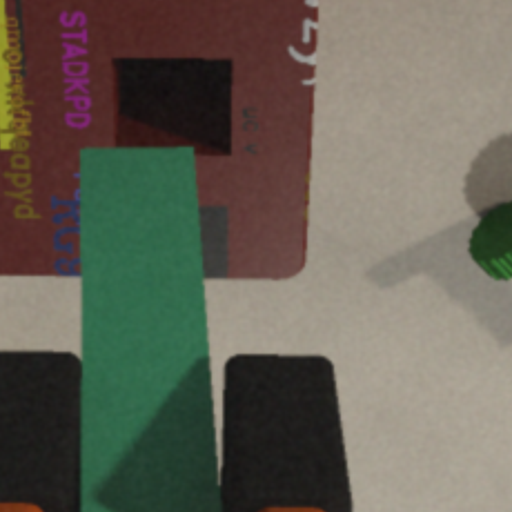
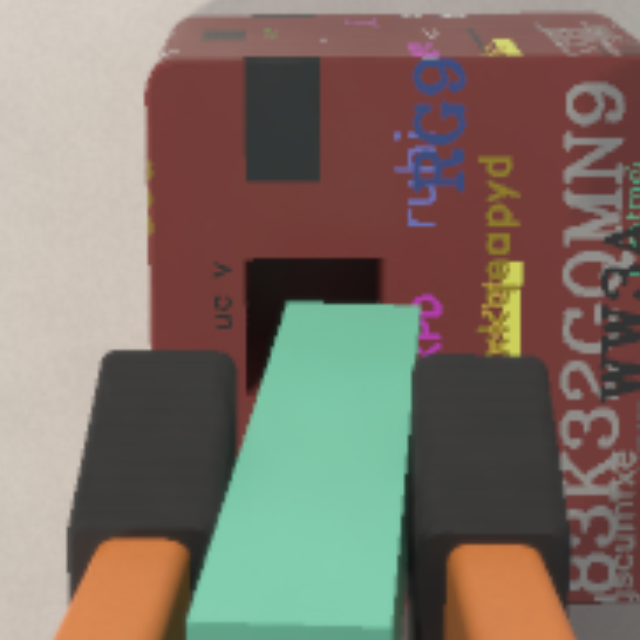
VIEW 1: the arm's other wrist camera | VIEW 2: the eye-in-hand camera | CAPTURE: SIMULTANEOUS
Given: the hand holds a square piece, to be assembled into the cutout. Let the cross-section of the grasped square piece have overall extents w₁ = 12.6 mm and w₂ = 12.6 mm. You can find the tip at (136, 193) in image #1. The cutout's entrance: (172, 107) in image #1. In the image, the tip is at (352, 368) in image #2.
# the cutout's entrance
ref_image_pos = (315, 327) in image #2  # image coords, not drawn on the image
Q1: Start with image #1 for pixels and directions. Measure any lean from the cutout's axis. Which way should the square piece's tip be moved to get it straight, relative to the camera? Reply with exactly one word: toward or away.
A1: toward
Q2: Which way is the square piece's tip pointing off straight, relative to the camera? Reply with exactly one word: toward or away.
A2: away
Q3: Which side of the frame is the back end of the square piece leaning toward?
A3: Right
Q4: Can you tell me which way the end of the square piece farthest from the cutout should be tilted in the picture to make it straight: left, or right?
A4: Left
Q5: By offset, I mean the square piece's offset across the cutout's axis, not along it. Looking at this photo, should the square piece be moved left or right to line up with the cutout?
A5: It should be moved right.
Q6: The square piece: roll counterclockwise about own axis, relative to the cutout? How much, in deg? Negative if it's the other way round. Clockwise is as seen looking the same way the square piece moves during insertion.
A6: -1
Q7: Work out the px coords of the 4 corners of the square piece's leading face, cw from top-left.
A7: (80, 148), (193, 147), (191, 236), (82, 237)
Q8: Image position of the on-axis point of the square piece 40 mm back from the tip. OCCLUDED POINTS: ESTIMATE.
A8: (146, 439)
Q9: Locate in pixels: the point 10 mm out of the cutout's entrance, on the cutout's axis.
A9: (169, 158)
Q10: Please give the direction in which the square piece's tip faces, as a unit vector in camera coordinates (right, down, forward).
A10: [-0.04, -0.65, 0.76]
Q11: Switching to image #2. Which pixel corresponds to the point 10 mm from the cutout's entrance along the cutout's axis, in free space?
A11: (315, 349)
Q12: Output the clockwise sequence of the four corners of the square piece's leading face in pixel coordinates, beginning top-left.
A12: (287, 302), (420, 305), (417, 433), (286, 430)
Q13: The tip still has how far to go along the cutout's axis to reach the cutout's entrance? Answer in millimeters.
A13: 17.0 mm
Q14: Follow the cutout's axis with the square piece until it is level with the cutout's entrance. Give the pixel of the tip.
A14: (348, 329)
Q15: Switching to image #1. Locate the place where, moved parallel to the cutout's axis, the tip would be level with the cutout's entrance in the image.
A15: (143, 104)
